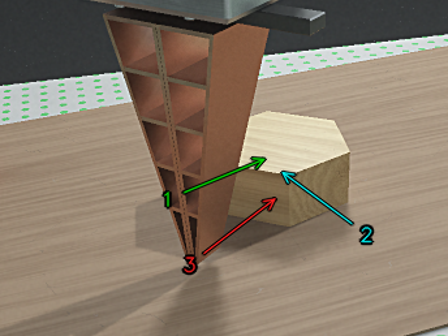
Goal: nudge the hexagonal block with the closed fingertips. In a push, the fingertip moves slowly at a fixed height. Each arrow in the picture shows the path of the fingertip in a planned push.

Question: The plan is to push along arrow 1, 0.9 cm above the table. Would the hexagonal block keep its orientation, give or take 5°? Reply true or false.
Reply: false

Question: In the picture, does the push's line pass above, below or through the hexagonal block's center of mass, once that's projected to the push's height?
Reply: Above it

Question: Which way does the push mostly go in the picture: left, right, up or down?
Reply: right

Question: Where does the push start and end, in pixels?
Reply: From (183, 192) to (263, 159)
